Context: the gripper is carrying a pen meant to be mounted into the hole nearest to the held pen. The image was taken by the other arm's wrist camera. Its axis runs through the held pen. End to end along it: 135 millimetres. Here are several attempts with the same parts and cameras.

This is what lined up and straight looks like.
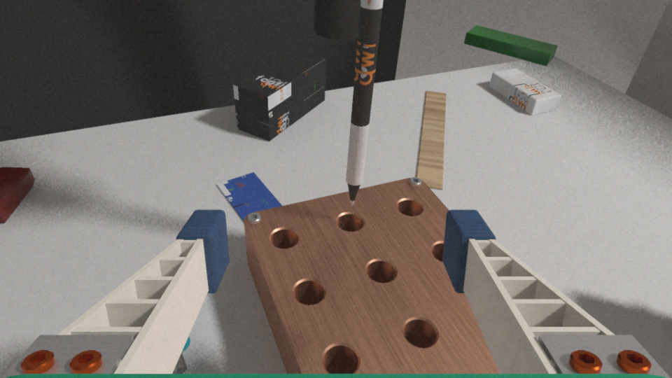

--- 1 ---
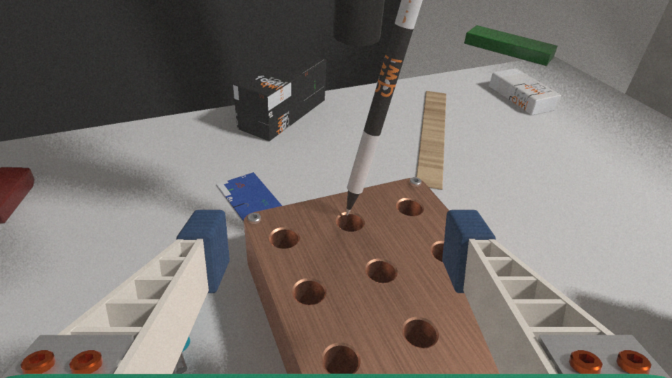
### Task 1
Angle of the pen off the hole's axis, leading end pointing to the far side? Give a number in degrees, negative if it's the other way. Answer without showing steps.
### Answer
-8
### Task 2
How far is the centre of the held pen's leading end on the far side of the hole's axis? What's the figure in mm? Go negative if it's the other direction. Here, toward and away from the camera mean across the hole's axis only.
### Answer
4
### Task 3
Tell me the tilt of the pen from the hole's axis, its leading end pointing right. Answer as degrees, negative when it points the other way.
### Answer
-10

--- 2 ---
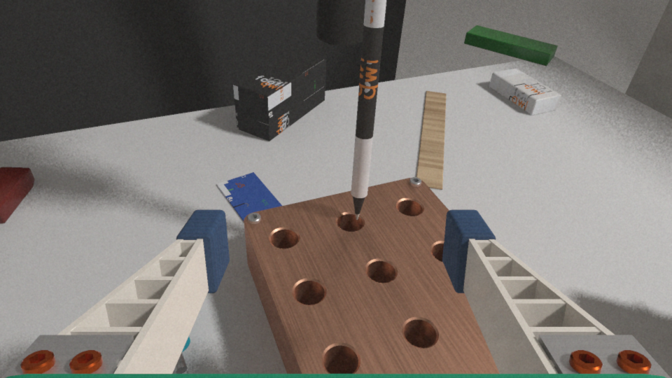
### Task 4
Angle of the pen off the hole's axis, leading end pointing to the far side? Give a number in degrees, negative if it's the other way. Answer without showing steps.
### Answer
-5
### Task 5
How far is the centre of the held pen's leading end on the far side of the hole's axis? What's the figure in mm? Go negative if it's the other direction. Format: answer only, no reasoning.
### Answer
2
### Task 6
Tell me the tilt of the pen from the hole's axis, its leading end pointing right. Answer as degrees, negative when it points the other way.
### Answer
1

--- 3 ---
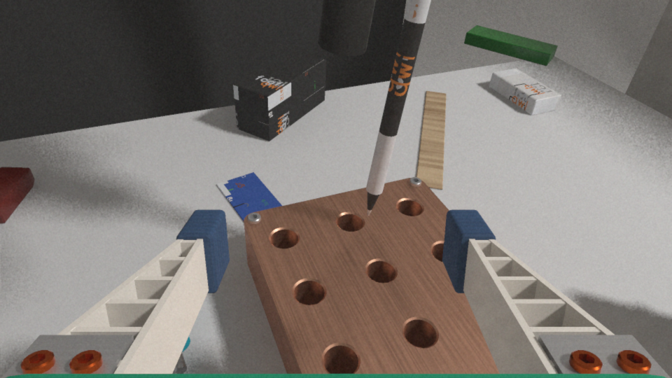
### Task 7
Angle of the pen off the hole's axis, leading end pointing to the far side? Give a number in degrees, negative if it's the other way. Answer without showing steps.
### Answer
-3
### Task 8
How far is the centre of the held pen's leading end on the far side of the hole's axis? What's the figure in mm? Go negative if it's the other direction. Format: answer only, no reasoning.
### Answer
0
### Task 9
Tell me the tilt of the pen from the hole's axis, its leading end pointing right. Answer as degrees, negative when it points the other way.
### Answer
-5

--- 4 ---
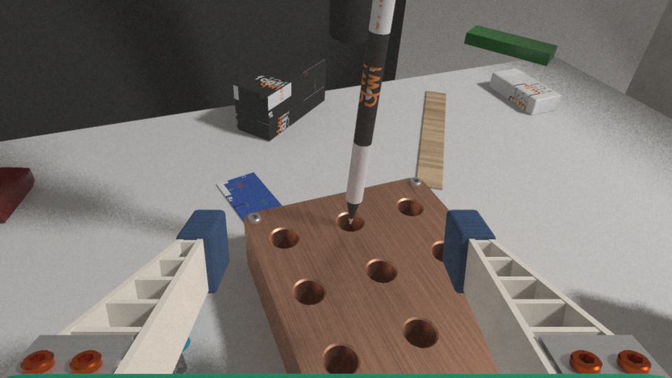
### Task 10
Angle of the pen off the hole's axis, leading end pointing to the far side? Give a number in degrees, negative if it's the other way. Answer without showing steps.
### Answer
-1
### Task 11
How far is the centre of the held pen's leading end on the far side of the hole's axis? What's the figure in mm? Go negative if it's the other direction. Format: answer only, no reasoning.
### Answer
-4
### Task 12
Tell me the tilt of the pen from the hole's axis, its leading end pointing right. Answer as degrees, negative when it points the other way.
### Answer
-2
